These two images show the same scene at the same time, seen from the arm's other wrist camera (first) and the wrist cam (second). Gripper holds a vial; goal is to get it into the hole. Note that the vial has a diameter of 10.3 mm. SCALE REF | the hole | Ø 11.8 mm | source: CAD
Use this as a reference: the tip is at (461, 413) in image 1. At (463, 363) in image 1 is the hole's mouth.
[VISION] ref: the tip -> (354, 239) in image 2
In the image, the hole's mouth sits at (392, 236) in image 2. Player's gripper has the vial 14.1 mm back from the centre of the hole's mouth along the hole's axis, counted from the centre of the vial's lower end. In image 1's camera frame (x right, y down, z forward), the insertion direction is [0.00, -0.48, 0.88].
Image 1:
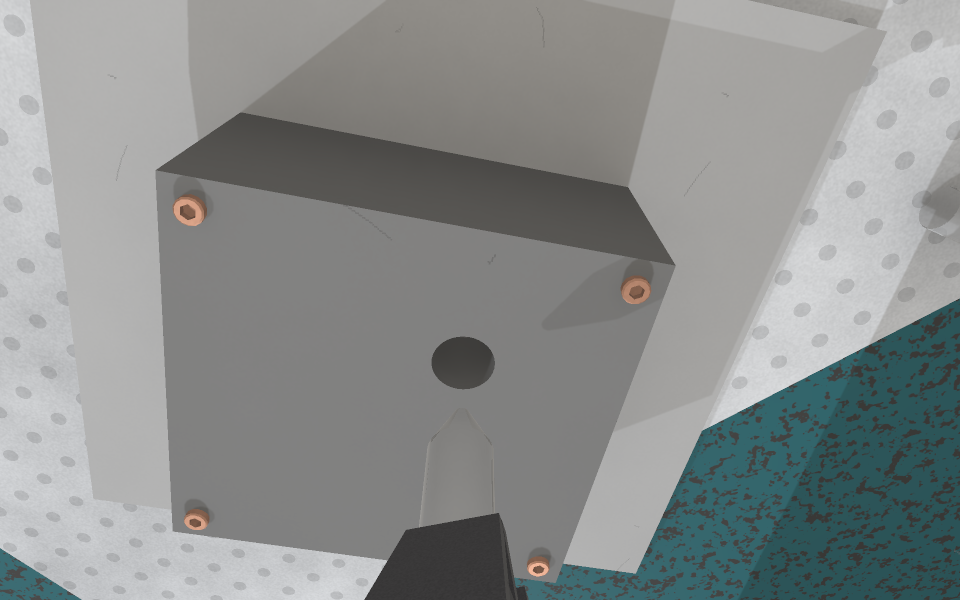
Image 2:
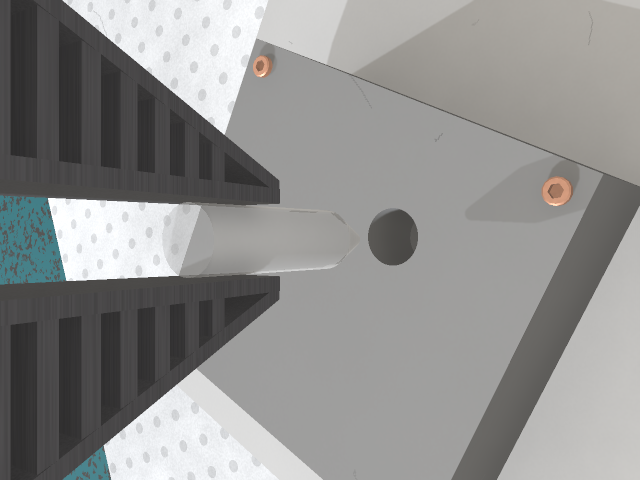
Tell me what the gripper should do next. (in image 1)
It's lined up and straight, so slide it straight in.
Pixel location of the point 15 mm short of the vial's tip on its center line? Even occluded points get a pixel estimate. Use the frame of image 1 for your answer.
(459, 479)
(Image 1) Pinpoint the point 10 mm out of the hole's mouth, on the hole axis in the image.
(461, 396)
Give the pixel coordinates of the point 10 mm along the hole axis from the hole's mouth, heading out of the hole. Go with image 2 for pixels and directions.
(366, 236)
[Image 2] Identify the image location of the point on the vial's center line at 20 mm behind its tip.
(285, 239)
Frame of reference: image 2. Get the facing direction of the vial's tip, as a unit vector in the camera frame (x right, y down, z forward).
[0.59, 0.00, 0.80]
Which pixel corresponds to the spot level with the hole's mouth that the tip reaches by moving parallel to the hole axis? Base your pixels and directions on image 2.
(392, 239)
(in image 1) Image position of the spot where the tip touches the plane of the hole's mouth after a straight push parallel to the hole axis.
(463, 365)
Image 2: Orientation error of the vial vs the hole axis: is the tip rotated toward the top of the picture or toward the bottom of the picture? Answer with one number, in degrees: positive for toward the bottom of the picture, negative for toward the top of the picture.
0
